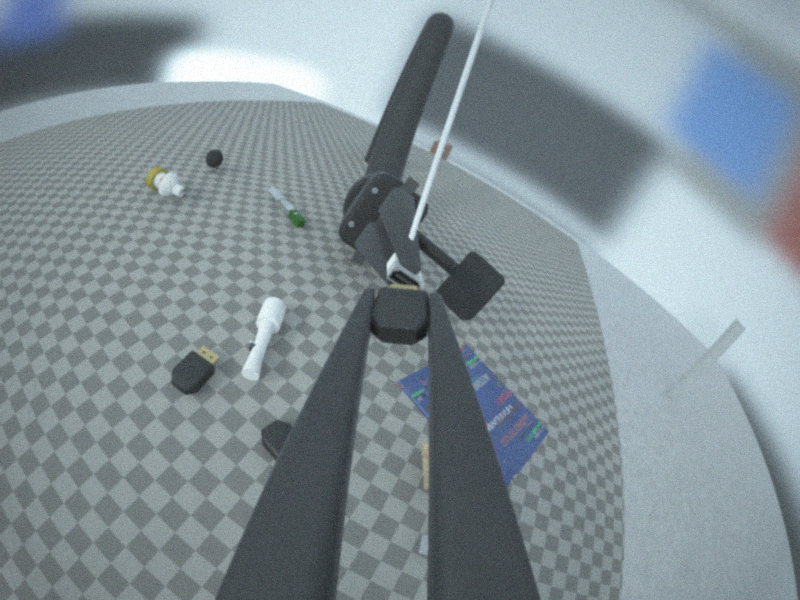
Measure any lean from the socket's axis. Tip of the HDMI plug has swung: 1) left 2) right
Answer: 2
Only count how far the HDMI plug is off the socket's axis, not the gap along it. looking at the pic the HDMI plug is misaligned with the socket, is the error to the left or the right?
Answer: to the left
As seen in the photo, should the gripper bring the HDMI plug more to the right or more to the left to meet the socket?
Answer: It should bring it more to the right.
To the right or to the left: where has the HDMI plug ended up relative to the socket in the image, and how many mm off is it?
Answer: To the left, 1.1 mm
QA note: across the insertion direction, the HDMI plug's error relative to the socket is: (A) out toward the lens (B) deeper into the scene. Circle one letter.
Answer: A
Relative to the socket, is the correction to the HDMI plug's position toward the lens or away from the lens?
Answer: Away from the lens
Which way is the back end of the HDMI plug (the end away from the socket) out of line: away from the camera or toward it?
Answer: Away from the camera
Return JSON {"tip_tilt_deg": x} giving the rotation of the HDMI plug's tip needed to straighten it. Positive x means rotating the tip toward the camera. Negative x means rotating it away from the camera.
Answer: {"tip_tilt_deg": -6}
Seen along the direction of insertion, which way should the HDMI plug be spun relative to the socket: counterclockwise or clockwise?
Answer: It should be spun clockwise.
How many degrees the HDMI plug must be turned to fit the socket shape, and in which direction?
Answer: 32° clockwise
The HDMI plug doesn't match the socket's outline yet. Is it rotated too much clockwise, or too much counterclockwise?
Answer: It's rotated too much counterclockwise.
